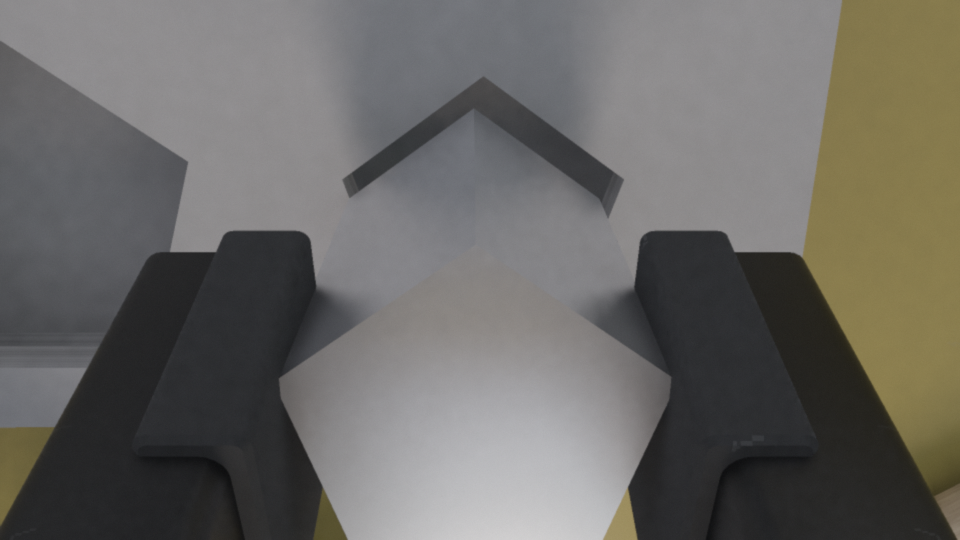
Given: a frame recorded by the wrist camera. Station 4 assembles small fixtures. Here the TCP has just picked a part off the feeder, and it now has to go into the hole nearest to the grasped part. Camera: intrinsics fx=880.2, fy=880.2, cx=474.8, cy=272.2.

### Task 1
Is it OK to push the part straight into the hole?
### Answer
Yes. It's lined up and straight, so guide it straight in.
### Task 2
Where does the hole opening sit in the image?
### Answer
[483, 222]
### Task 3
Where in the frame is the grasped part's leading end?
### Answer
[473, 237]
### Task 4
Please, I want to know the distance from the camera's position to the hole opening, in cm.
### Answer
11.3 cm
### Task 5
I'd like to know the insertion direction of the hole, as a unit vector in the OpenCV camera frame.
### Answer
[0.00, -0.39, 0.92]
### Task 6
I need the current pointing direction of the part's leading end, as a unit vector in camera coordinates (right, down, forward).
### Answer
[0.00, -0.39, 0.92]
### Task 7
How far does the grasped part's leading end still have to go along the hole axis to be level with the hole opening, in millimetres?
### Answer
5.2 mm
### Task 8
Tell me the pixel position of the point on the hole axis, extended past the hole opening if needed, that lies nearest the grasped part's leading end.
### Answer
[483, 236]
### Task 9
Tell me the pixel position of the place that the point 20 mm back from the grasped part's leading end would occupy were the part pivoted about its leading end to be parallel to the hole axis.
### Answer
[474, 305]
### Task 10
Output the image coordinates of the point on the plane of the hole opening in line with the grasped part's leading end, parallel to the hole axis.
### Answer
[473, 222]
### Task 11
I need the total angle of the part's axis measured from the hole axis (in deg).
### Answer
0.2
